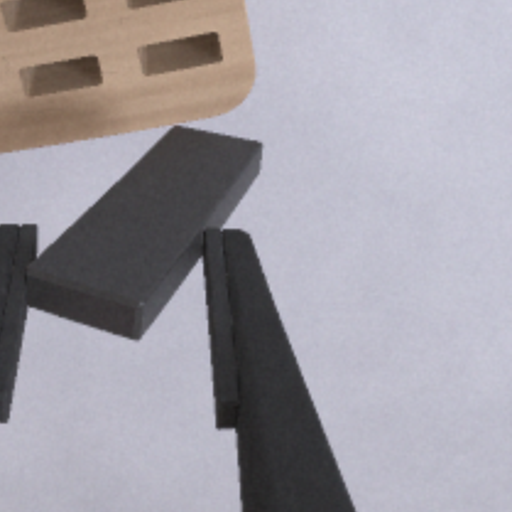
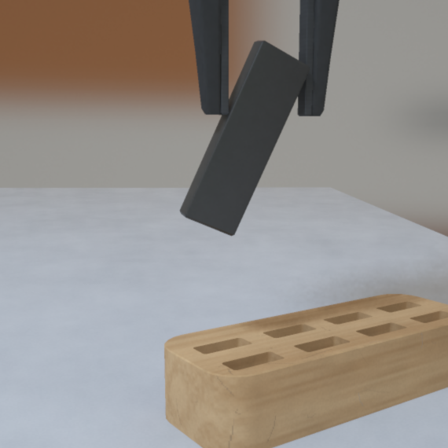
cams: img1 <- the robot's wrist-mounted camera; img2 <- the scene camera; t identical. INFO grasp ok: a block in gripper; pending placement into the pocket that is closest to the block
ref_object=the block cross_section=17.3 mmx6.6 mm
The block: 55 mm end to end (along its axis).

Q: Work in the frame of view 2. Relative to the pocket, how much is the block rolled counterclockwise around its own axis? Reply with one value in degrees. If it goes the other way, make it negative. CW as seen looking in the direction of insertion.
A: -13
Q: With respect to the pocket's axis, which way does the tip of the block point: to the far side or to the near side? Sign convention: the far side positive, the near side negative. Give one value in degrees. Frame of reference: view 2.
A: -3
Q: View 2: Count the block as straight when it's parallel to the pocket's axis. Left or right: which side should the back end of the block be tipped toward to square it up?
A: Left
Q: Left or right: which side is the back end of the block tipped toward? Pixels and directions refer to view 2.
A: Right
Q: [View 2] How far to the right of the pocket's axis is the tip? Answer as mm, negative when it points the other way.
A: -5.0
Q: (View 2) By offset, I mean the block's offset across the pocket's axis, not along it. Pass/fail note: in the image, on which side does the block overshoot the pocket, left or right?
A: Left
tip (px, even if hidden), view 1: (217, 148)
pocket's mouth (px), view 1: (180, 54)
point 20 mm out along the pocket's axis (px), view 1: (184, 97)
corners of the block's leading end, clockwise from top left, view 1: (177, 127), (260, 143), (257, 169), (175, 152)
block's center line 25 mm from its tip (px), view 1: (166, 208)
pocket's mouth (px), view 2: (222, 345)
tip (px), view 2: (206, 225)
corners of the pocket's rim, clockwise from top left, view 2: (191, 347), (239, 337), (253, 343), (204, 354)
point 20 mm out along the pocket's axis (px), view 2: (222, 283)
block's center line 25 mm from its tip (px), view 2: (240, 148)
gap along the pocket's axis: 38.5 mm
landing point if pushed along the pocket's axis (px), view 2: (207, 346)
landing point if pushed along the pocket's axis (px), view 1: (202, 57)
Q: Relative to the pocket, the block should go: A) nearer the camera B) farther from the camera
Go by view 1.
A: A
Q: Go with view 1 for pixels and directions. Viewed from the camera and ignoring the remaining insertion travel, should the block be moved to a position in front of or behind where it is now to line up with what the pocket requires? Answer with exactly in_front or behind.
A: in_front
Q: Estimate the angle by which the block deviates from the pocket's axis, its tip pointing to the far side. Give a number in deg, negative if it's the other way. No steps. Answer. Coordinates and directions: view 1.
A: 10
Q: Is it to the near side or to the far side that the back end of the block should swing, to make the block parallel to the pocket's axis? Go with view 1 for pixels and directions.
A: far side
